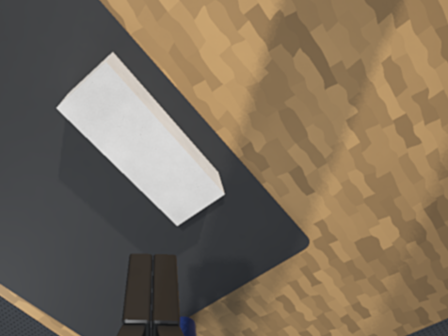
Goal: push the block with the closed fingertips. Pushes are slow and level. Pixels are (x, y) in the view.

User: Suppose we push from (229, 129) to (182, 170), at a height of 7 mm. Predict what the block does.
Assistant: It slides, and turns clockwise by about 20° (seen from above).
